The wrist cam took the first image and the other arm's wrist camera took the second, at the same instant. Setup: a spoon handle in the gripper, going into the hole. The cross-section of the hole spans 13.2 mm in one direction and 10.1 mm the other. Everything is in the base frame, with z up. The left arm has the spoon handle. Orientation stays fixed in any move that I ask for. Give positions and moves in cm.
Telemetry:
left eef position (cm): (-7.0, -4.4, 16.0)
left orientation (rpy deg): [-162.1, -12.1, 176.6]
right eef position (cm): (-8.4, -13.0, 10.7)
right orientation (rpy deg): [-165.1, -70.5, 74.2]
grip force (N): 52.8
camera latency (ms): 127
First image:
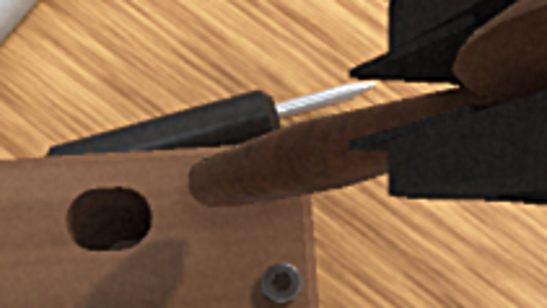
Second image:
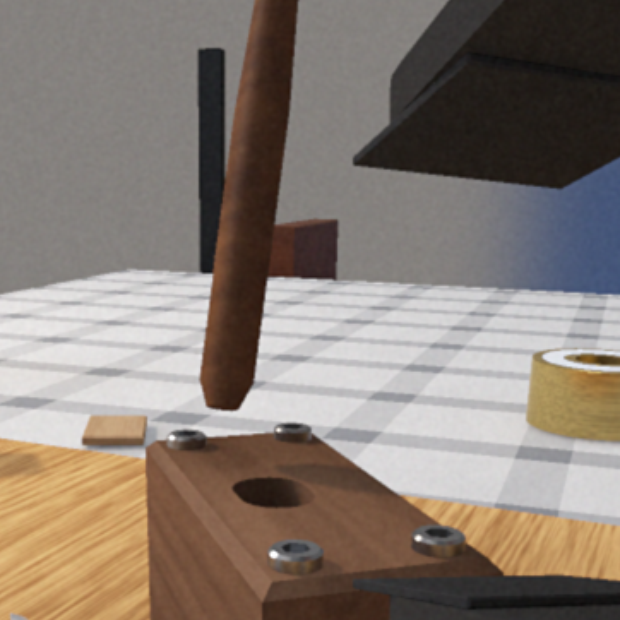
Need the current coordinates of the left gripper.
(-7.0, -4.4, 16.0)

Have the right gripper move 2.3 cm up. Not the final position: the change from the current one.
(0.0, 0.0, 2.3)
